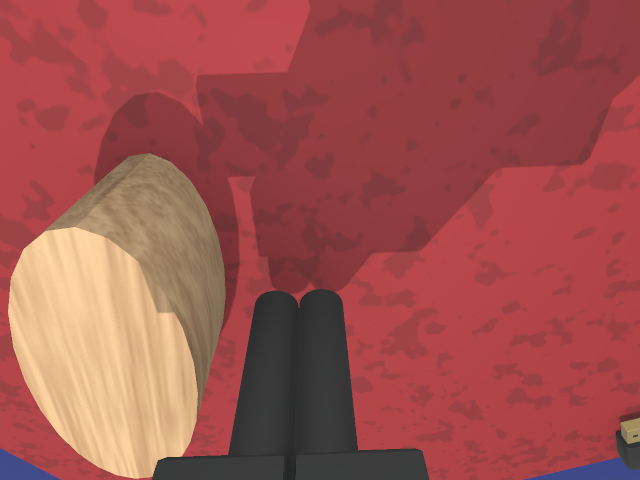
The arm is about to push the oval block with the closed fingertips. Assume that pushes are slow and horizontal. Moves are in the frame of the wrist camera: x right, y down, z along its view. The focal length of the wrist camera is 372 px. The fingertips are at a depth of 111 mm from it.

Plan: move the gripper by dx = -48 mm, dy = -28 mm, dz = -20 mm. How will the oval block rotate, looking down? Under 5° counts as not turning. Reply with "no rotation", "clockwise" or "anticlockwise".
anticlockwise

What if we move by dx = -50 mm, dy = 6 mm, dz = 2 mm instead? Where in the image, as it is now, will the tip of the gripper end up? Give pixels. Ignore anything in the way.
(137, 333)

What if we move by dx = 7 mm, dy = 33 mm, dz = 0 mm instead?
(324, 427)
